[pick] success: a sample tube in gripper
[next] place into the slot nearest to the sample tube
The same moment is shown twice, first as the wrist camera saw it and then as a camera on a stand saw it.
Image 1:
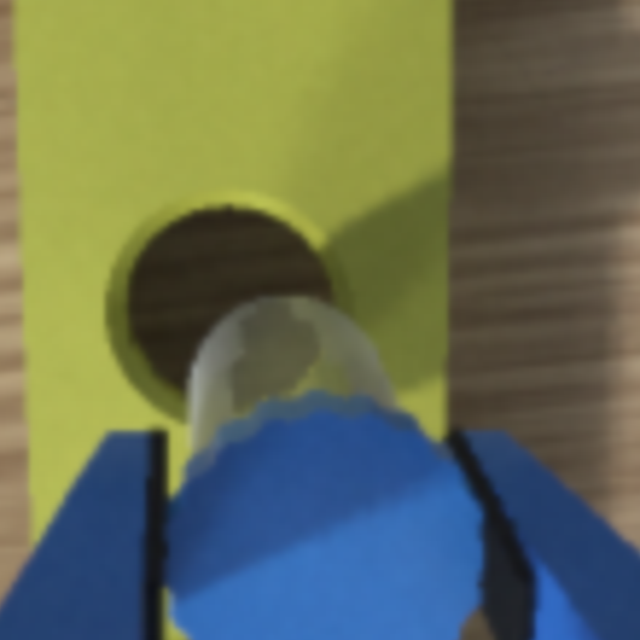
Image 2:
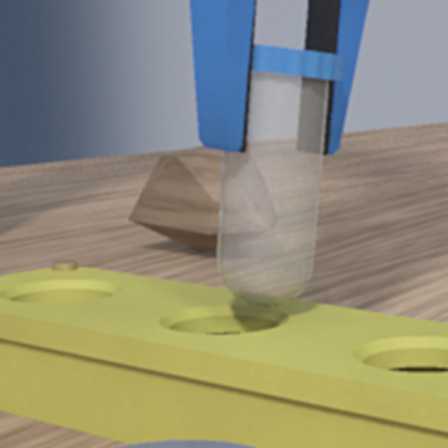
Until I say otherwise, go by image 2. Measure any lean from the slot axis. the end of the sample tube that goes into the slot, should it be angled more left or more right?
right
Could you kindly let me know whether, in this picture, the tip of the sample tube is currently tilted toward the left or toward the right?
The tip is tilted toward the left.
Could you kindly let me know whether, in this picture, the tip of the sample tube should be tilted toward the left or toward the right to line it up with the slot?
The tip should be tilted toward the right.
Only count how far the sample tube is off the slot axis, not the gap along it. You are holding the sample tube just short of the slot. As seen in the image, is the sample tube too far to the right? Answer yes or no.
Yes
